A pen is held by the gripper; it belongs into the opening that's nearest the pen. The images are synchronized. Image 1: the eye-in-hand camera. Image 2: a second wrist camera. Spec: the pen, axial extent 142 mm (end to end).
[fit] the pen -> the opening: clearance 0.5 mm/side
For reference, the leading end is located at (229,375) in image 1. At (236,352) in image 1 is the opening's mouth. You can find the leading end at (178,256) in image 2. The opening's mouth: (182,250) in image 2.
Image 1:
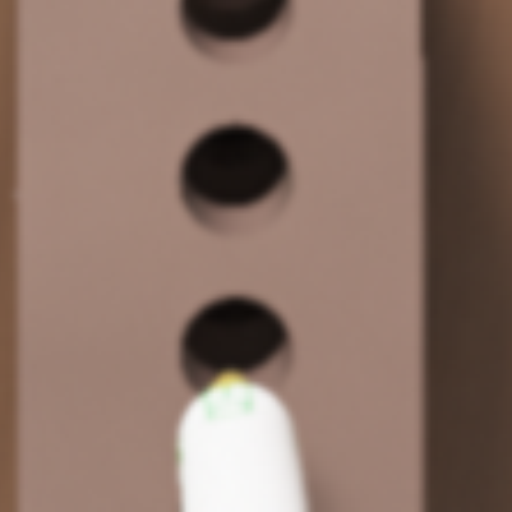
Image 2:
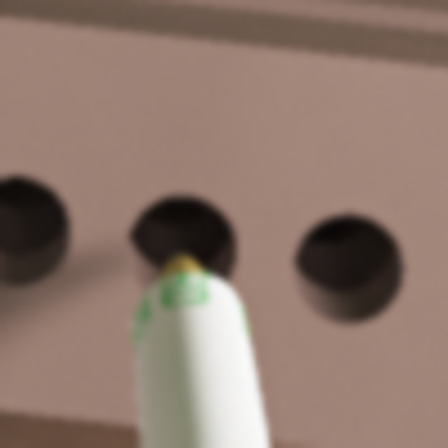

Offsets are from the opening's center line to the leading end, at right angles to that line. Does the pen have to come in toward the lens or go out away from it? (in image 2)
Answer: out
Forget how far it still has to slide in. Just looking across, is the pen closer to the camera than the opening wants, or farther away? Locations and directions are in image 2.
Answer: closer
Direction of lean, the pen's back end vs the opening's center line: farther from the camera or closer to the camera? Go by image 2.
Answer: farther
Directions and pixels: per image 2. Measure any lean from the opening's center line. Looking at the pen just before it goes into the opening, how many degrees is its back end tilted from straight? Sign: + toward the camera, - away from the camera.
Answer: -2°
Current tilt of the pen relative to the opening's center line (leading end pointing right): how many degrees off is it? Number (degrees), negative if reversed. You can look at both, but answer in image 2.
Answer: -1
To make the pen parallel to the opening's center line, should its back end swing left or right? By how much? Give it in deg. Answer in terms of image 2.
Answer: left, 1 deg
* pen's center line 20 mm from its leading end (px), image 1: (240,468)
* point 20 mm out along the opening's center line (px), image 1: (242,448)
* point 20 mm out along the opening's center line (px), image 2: (189,338)
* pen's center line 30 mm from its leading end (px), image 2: (198,409)
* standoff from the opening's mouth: 4 mm
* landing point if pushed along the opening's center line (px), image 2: (177,242)
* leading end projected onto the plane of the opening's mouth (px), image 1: (228,359)
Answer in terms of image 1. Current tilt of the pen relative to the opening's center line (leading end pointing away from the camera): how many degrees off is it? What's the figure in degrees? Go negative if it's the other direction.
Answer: +1
